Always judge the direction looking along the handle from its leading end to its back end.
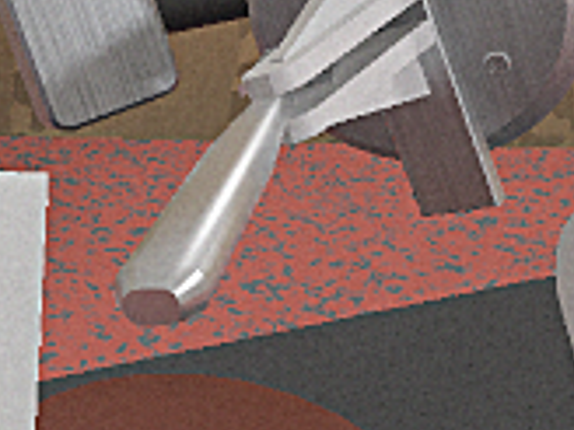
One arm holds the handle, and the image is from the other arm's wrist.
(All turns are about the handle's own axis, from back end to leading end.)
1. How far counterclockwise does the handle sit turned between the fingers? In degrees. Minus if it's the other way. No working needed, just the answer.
-10

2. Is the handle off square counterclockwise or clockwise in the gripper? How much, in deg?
10° clockwise
